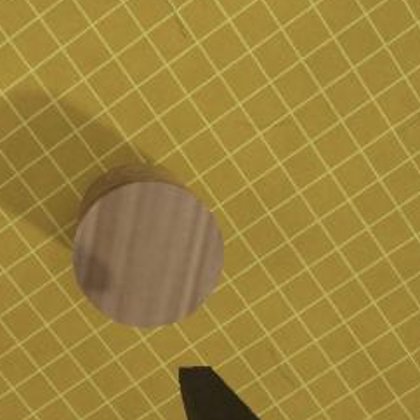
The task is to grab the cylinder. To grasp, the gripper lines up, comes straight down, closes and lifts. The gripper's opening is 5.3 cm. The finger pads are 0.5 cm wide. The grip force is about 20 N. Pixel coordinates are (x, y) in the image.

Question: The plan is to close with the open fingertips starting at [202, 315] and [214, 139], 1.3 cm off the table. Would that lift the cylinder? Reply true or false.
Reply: false
